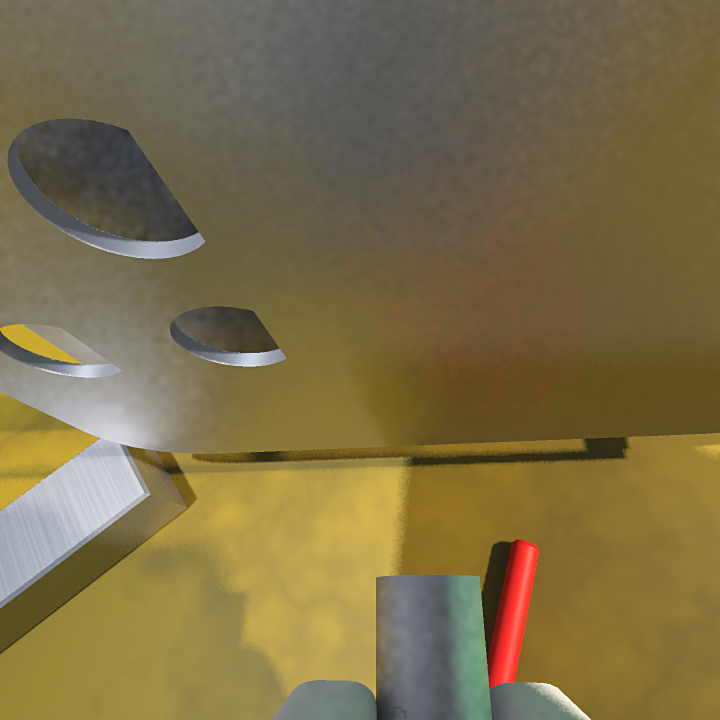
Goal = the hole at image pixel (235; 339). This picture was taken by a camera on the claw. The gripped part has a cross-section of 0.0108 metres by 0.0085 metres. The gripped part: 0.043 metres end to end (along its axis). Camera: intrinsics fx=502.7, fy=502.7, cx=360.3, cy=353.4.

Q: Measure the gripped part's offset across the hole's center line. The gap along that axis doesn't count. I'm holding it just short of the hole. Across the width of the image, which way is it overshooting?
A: To the right.
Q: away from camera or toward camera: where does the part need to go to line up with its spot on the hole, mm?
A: toward camera, 6.3 mm
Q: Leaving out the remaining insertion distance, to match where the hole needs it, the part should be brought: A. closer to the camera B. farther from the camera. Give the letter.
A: A
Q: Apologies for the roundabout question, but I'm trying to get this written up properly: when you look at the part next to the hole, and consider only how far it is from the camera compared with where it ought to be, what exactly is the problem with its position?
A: It's too far from the camera
